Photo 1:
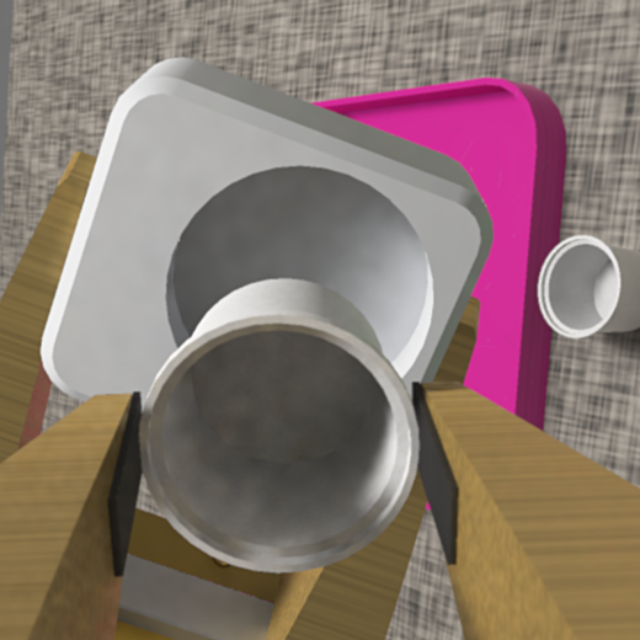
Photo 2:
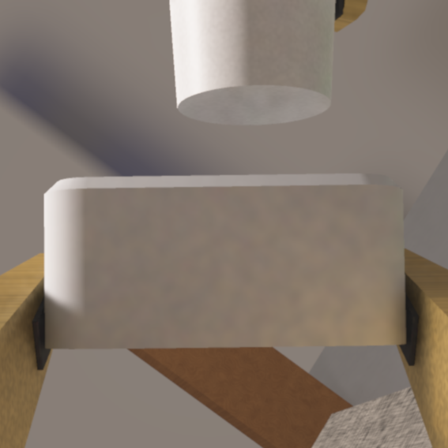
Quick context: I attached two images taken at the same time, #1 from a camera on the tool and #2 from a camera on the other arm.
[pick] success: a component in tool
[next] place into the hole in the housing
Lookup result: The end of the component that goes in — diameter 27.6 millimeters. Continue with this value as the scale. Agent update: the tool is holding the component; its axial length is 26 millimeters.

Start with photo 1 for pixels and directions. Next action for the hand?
Shift the component 6 mm toward the camera. Then slide it straight in.
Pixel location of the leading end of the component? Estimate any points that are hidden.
[284, 375]
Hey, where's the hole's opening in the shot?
[298, 300]
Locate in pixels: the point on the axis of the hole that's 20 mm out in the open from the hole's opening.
[295, 343]
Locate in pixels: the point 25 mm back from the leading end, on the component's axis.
[278, 447]
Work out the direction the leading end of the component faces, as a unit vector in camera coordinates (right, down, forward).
[0.05, -0.39, 0.92]
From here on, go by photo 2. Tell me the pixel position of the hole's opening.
[250, 198]
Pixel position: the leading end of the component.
[253, 107]
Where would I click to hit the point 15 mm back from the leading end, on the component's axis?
[252, 25]
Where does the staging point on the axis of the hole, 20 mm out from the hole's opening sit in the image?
[248, 93]
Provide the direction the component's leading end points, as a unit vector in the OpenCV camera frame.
[0.01, 1.00, -0.04]
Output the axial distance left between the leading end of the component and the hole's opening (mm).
16 mm
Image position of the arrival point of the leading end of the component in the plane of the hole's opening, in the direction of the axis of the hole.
[255, 193]
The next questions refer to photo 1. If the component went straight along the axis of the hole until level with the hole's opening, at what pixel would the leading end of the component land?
[288, 339]
